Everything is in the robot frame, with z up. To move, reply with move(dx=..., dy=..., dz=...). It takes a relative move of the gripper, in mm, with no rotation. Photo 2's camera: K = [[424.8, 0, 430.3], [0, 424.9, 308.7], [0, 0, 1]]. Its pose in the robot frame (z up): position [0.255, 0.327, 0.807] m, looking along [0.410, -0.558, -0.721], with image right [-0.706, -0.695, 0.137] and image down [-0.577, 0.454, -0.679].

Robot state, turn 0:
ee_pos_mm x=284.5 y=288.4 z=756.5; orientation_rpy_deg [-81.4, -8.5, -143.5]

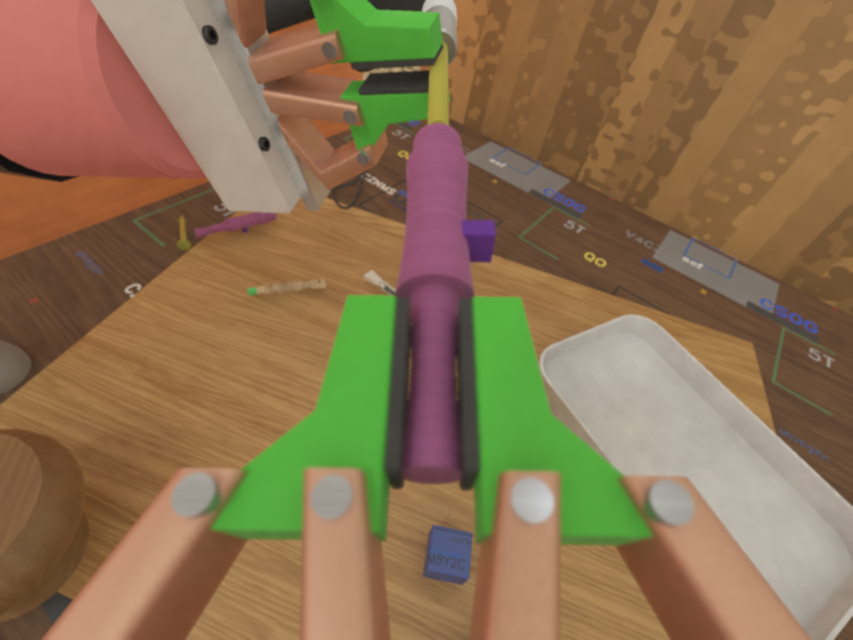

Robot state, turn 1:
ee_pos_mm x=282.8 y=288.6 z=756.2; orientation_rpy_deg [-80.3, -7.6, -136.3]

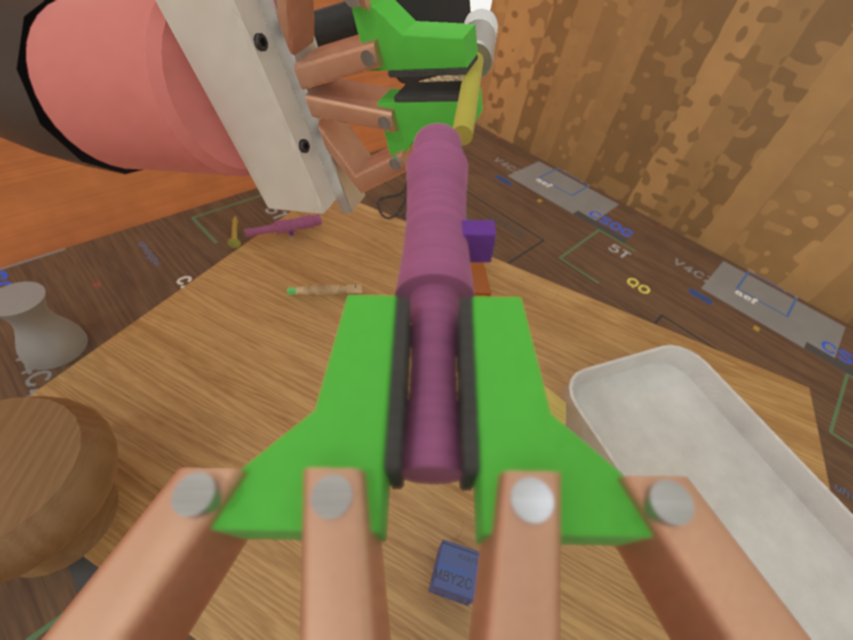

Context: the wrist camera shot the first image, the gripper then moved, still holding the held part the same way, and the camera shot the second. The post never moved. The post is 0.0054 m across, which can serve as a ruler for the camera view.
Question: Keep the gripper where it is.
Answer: move(dx=0.0, dy=0.0, dz=0.0)
